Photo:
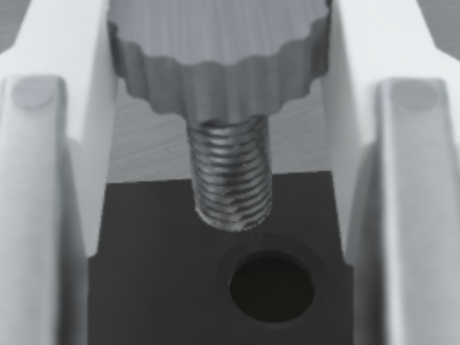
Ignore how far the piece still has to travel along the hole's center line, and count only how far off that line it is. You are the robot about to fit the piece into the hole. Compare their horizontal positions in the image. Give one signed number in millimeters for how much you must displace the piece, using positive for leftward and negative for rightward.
-5.5 mm
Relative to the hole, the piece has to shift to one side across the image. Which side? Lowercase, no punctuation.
right
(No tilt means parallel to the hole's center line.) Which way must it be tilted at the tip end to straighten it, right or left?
left
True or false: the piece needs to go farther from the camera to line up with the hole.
False
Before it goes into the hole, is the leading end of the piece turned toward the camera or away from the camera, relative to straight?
toward
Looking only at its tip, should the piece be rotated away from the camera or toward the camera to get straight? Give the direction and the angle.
Away from the camera, 2°
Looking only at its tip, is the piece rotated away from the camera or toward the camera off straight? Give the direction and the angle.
Toward the camera, 2°
